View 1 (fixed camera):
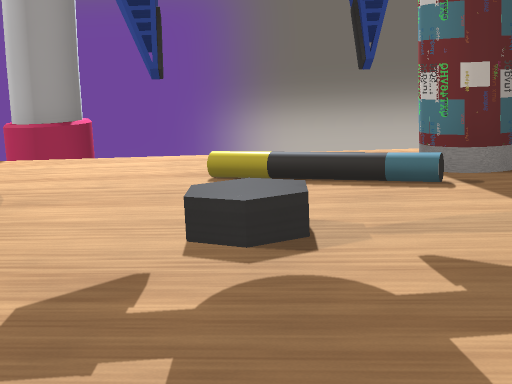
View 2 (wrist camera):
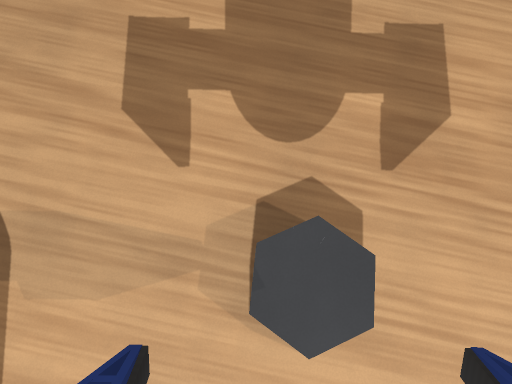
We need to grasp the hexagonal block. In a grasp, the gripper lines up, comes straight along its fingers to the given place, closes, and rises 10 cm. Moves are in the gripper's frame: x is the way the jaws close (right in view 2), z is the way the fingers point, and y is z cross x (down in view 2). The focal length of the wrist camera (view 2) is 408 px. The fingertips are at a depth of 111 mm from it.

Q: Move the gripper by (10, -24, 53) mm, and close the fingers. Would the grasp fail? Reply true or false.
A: true

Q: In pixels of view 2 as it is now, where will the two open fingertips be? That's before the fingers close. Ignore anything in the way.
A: (205, 214) and (426, 217)
